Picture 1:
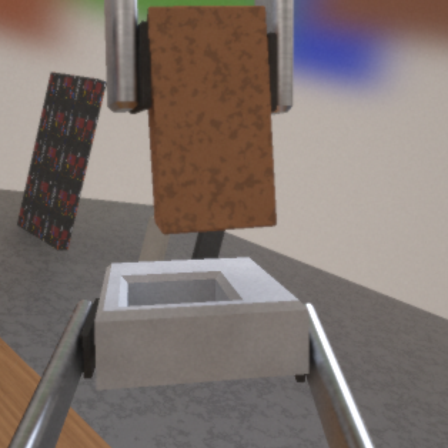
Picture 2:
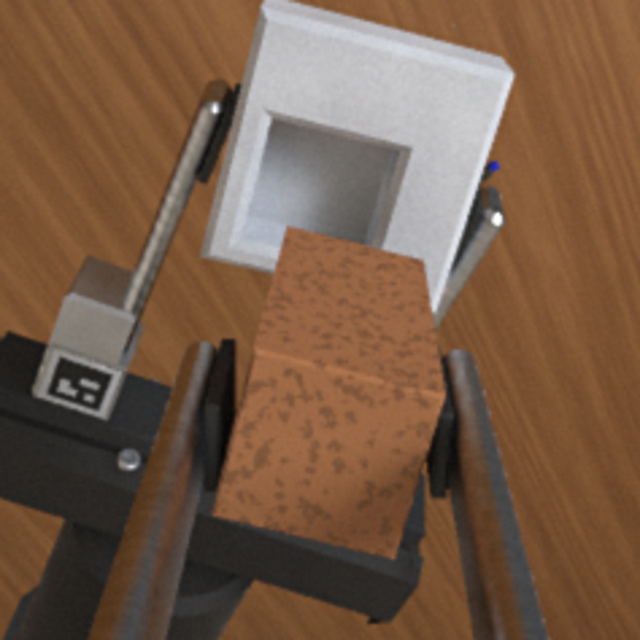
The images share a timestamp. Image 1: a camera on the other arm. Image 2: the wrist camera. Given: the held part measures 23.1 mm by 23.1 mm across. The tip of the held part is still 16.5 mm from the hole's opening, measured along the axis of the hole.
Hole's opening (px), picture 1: (176, 286)
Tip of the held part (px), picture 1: (210, 225)
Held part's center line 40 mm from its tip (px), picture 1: (199, 42)
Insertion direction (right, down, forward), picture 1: [0.01, 1.00, 0.08]
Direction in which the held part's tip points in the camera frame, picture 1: [0.06, 1.00, 0.03]
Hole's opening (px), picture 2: (319, 198)
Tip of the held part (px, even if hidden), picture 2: (338, 305)
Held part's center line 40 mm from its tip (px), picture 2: (327, 440)
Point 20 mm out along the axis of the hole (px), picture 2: (315, 242)
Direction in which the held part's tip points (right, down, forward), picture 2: [0.03, -0.22, 0.97]
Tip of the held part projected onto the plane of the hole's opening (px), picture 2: (339, 263)
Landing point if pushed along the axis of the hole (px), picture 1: (211, 298)
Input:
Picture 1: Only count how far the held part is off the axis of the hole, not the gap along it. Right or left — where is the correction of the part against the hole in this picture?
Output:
Left
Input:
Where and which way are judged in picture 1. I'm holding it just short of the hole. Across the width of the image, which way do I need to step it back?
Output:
To the left.
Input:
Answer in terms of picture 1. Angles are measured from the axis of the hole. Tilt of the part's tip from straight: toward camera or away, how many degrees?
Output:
Toward, 2.4°
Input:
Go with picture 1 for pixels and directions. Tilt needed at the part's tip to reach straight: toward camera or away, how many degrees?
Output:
Away, 2.4°
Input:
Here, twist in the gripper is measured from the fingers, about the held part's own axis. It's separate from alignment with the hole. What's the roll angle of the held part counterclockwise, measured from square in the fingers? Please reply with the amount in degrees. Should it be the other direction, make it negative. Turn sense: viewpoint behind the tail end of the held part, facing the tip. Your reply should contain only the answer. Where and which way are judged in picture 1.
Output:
-12.3
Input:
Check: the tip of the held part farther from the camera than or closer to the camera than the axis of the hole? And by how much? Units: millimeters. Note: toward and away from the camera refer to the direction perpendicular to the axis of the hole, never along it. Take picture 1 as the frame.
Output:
Closer, 10.5 mm
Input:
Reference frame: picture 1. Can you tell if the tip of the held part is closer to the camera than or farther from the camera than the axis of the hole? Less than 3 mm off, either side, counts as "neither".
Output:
Closer
